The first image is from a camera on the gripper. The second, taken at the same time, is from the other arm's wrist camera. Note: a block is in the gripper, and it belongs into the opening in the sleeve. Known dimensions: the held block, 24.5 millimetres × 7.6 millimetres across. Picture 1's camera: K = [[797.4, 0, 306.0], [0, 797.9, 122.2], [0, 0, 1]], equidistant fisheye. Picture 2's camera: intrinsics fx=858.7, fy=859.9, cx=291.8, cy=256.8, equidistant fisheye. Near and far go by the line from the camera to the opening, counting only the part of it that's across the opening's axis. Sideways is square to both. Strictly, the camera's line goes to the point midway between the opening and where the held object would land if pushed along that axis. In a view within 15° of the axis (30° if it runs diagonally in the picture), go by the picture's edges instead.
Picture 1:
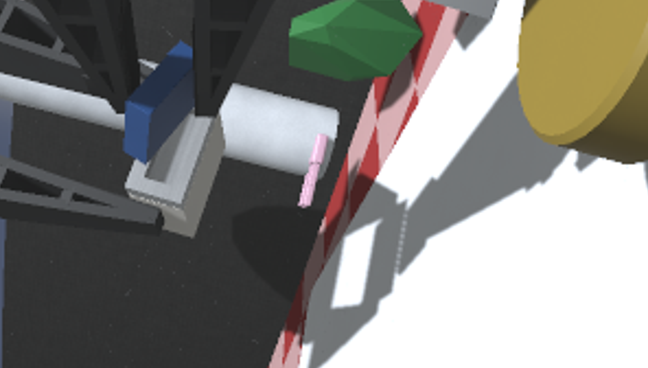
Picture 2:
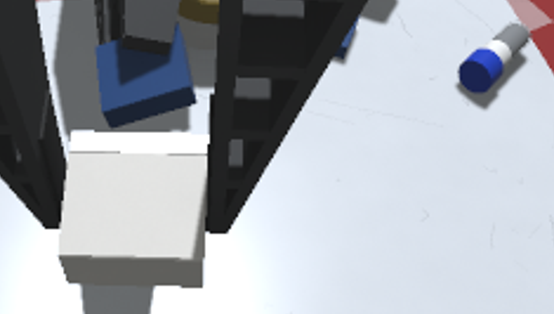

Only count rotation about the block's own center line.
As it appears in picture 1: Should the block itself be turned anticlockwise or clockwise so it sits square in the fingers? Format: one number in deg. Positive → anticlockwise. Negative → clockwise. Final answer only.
+30
